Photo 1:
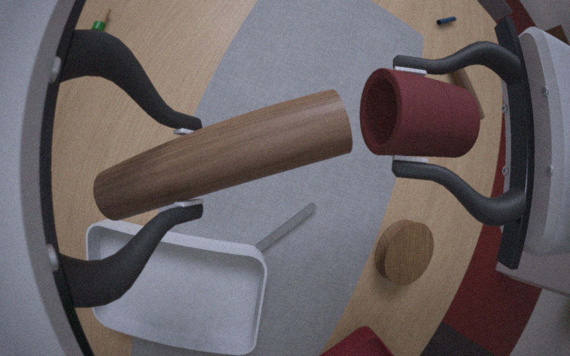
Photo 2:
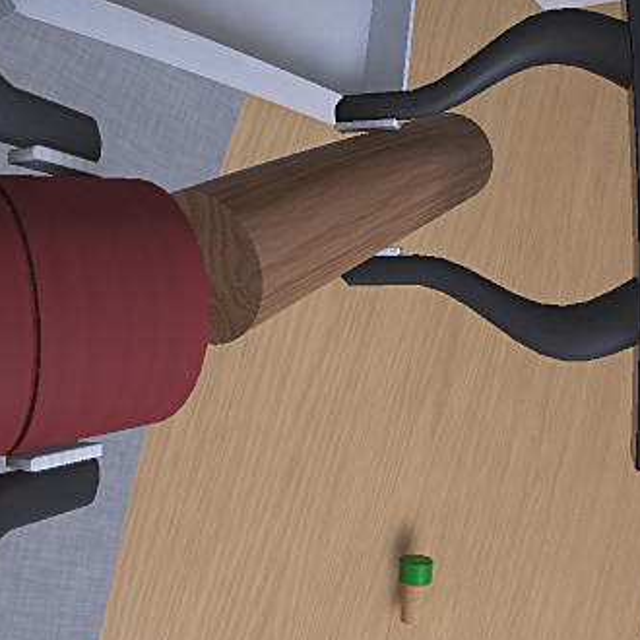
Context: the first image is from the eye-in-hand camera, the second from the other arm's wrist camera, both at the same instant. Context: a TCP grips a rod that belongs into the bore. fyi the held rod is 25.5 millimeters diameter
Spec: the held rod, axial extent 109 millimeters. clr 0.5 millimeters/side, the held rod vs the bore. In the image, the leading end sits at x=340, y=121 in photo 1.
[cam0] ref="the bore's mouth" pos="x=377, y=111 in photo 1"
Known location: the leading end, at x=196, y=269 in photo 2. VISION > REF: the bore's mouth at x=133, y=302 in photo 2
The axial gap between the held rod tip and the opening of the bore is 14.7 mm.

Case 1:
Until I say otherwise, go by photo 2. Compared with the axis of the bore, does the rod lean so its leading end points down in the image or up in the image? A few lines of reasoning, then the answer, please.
Leading end at x=196, y=269
50 mm back along its center line: x=347, y=200
If it were straight, that would be at x=386, y=261
The difference has a component of 63.4 px up in the image
At about 4.79 px/mm, that's 63.4 / 4.79 = 13.2 mm
Its back end leans asin(13.2 / 50) = 15° that way, so its leading end points down in the image
Answer: down

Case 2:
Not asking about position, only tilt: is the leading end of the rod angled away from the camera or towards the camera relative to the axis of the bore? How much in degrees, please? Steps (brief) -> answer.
Leading end at x=196, y=269
50 mm back along its center line: x=347, y=200
If it were straight, that would be at x=386, y=261
The difference has a component of 29.0 px away from the camera
At about 3.79 px/mm, that's 29.0 / 3.79 = 7.7 mm
Its back end leans asin(7.7 / 50) = 9° that way, so its leading end points towards the camera
Answer: towards, 9 deg

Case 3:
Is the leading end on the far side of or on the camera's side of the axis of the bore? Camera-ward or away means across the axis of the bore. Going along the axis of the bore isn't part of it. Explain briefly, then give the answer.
Photo 2: leading end at x=196, y=269, bore at x=133, y=302
Photo 1: leading end at x=340, y=121, bore at x=377, y=111
Let g be the gap along the axis, d the offset away from photo 2's camera, and s the offset downward in photo 2
s ≈ -4.2 mm
In photo 2 it looks 10.3 mm out along the axis: 0.83 g - 0.56 d - 0.01 s = 10.3
In photo 1 it looks 14.0 mm out along the axis: 0.87 g + 0.47 d + 0.12 s = 14.0
Solving: g = 14.8 mm, d = 3.5 mm
Answer: far side

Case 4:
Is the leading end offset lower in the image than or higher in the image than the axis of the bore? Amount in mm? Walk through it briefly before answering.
Leading end at x=196, y=269, bore at x=133, y=302
Gap along the axis ≈ 14.7 mm
Pushed straight in, it lands at x=118, y=273
Its miss has a component of 29.5 px up in the image
Scale that way ≈ 7.01 px/mm
Offset = 29.5 / 7.01 = 4.2 mm
Answer: higher, 4.2 mm
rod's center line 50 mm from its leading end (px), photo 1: x=215, y=157
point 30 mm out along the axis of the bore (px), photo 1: x=302, y=106
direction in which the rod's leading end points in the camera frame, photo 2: [-0.43, 0.37, -0.82]
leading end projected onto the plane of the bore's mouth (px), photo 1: x=373, y=123
